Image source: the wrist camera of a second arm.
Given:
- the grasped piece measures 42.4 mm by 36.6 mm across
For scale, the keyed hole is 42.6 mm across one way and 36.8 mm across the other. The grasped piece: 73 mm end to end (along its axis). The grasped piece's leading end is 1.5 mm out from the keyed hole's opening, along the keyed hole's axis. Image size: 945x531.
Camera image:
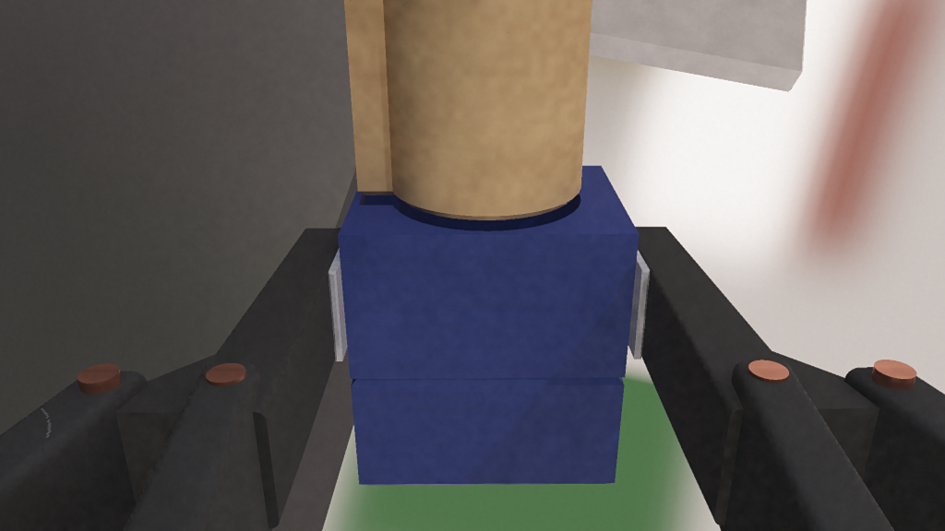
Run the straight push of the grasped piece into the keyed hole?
Yes. It's lined up and straight, so push it straight in.
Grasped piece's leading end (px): (485, 188)
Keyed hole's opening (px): (486, 196)
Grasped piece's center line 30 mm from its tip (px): (486, 27)
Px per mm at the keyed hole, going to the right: 5.1
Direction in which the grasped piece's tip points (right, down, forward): [0.00, 0.91, 0.42]
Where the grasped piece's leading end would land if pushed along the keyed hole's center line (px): (485, 196)
